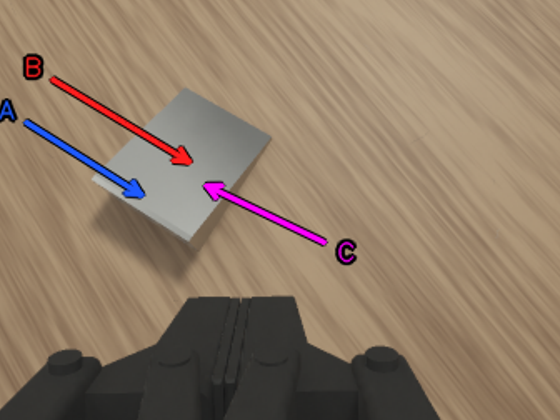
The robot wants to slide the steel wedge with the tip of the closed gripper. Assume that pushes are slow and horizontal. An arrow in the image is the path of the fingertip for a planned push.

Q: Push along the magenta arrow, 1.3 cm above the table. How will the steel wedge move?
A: It slides along with almost no turn.
